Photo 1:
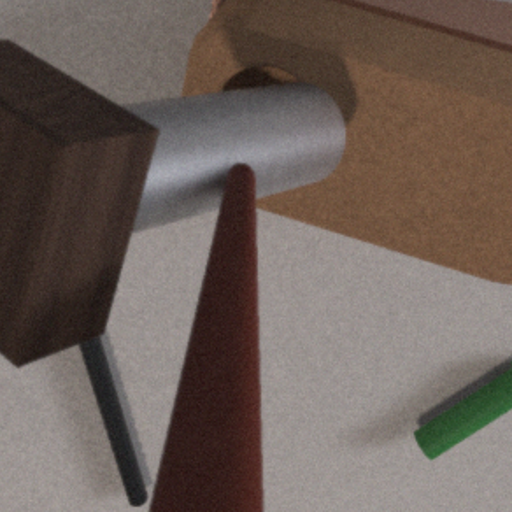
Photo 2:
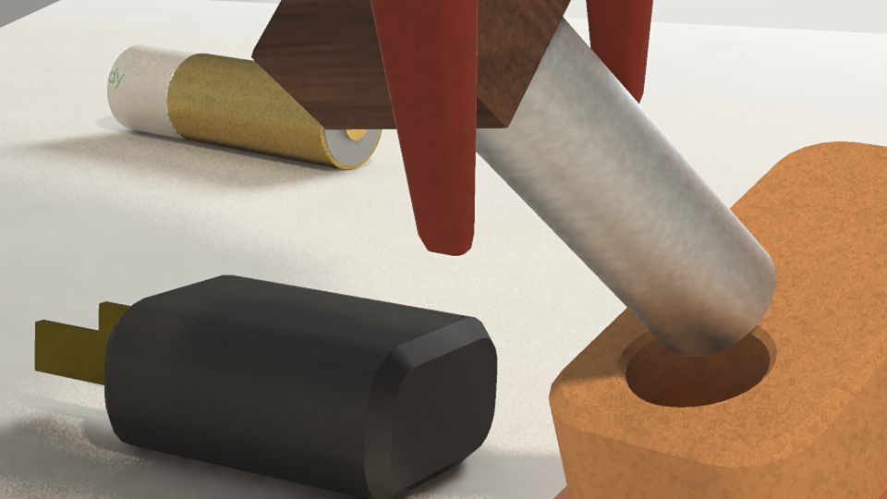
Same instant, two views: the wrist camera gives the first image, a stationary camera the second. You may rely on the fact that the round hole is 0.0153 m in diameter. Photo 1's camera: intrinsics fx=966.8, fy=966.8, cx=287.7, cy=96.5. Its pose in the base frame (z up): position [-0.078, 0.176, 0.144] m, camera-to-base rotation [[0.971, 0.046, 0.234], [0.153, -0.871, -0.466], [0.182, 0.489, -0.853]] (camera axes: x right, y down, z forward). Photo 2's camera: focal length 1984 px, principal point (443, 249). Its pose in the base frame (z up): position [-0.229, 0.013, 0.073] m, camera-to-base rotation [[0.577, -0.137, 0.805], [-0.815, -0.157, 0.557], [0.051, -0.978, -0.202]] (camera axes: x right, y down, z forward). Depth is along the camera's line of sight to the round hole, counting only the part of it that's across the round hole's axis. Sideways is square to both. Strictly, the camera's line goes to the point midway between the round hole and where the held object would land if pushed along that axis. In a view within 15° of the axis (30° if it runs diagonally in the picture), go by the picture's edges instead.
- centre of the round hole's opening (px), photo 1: (264, 115)
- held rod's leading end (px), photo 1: (302, 132)
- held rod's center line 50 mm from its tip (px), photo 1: (30, 188)
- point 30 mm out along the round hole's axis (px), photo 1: (207, 219)
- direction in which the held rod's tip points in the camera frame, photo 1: [0.57, -0.08, 0.82]
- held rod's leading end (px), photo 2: (714, 297)
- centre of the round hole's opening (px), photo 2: (696, 359)
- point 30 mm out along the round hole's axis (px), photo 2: (653, 108)
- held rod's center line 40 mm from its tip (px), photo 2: (505, 70)
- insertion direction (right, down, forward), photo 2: [0.20, 0.85, 0.49]
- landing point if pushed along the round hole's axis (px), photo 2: (718, 326)
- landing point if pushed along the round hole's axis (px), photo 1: (307, 121)

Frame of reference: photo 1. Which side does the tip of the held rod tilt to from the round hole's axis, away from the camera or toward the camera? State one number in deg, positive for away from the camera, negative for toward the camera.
5

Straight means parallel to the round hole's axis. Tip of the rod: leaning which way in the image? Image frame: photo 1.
Right

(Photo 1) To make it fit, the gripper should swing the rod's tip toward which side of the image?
Left

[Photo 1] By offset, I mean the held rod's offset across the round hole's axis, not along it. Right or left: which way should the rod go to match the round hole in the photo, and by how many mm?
Left, 6 mm

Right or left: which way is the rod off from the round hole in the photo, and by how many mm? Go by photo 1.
Right, 6 mm

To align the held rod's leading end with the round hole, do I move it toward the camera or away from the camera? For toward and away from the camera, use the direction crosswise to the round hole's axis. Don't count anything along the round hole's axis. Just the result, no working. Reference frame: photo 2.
toward

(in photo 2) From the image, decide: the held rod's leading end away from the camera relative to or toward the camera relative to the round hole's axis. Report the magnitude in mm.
away, 6 mm

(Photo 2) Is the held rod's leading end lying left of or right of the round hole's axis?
right

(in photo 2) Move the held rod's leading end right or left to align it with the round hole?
left
